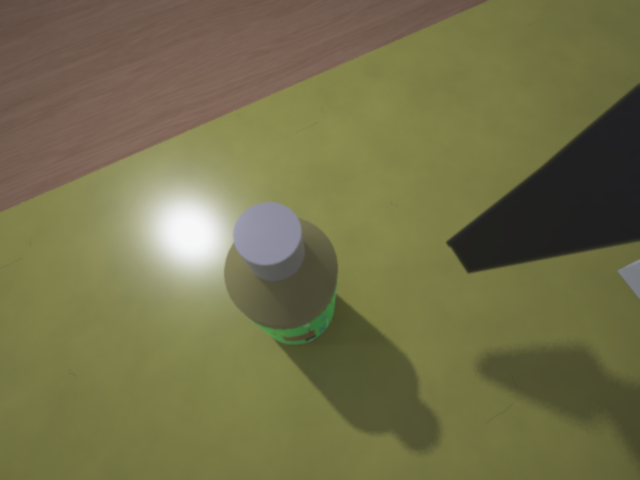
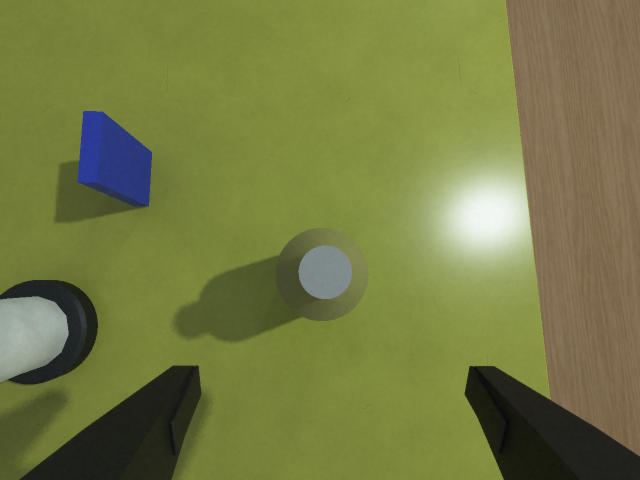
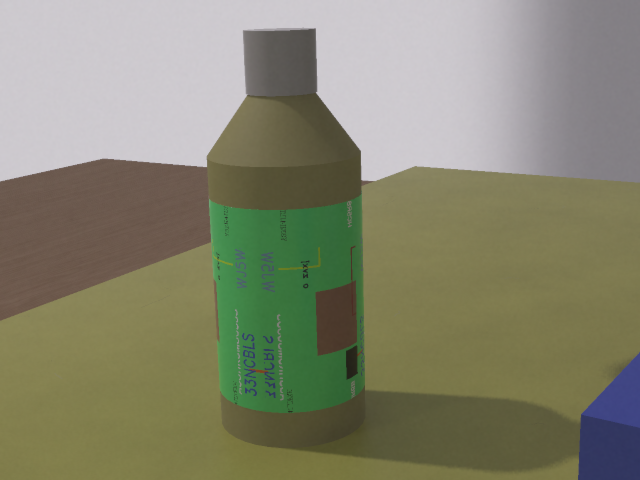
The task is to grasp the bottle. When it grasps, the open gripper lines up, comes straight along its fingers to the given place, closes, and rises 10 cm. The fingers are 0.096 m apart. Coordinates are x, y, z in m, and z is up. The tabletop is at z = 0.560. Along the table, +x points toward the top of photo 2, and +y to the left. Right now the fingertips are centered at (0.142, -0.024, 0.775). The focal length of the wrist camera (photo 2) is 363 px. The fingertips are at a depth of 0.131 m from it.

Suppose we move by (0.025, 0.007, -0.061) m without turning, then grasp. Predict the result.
It slips out as the fingers close.

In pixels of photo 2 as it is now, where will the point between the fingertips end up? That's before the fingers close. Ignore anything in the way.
(313, 301)

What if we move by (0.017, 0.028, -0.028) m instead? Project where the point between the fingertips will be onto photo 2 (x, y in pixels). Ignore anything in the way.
(267, 322)

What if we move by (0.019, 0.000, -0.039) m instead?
(328, 316)

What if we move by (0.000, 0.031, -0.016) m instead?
(253, 369)

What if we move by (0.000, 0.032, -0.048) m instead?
(262, 353)

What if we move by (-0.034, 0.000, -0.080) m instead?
(325, 404)

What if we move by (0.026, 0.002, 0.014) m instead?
(332, 308)

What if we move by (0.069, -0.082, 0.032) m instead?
(612, 167)

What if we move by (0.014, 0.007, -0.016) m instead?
(314, 334)
